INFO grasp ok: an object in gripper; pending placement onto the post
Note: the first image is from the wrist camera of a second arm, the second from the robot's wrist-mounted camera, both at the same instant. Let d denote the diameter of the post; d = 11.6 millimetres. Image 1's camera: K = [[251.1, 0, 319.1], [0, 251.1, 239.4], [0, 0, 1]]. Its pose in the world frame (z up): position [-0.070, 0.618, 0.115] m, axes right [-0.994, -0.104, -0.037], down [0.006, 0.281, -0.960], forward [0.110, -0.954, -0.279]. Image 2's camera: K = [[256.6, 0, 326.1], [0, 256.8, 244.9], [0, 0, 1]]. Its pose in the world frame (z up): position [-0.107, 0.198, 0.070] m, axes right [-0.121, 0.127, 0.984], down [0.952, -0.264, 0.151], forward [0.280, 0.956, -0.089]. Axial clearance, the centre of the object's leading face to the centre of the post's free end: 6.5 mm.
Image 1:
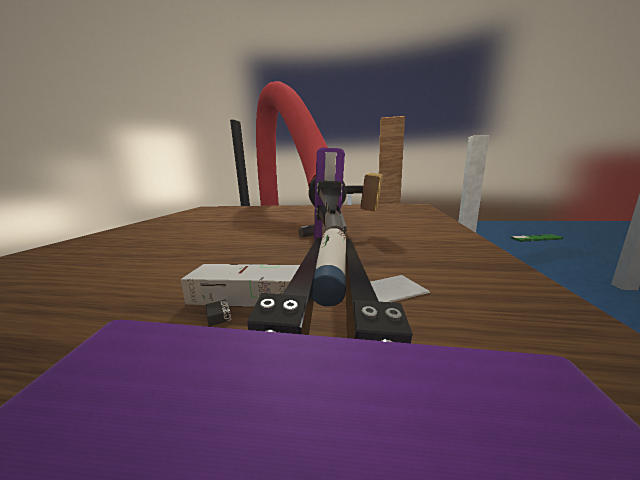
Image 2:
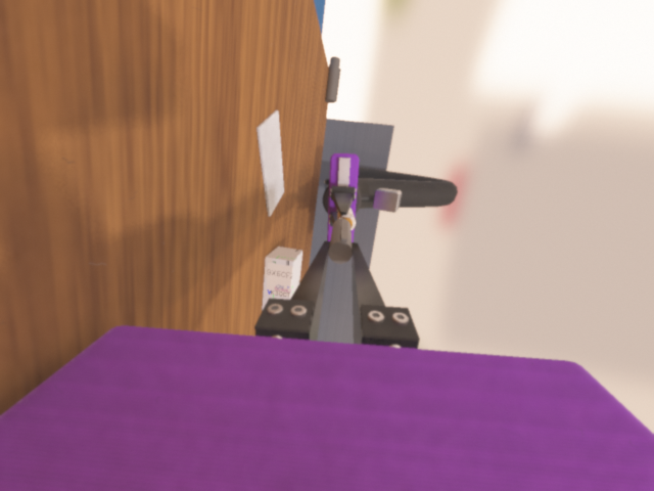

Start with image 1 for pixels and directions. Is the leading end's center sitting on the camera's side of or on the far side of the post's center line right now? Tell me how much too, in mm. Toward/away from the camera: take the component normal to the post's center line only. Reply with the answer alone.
Far side, 4.7 mm

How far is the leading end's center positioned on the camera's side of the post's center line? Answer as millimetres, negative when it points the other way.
-4.7

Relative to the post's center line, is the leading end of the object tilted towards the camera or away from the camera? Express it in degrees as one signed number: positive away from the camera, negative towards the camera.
-2

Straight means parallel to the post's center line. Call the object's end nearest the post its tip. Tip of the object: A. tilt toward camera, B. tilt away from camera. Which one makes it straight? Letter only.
B
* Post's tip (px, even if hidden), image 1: (335, 232)
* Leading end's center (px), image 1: (335, 235)
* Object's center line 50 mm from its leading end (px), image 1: (332, 219)
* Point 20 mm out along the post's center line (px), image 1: (336, 224)
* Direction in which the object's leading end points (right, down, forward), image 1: [0.00, 0.34, -0.94]
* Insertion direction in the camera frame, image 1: [-0.10, 0.36, -0.93]
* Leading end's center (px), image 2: (341, 227)
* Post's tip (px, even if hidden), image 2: (346, 226)
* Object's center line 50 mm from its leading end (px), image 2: (340, 248)
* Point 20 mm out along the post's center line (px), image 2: (347, 231)
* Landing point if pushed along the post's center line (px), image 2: (341, 225)
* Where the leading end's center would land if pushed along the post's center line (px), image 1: (335, 237)

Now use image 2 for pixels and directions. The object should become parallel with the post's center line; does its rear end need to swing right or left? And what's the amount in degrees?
Right, 1 deg
